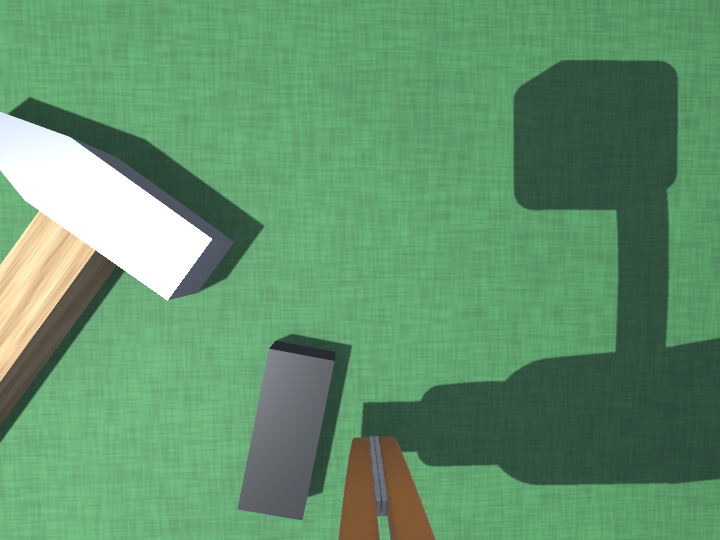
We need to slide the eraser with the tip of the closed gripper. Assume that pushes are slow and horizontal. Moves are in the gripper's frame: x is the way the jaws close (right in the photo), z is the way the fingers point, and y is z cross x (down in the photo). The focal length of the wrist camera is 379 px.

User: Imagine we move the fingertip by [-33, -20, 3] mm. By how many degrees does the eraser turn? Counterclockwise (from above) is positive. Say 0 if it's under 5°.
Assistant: 40

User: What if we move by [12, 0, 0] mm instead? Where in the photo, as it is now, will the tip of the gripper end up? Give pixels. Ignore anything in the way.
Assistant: [406, 442]
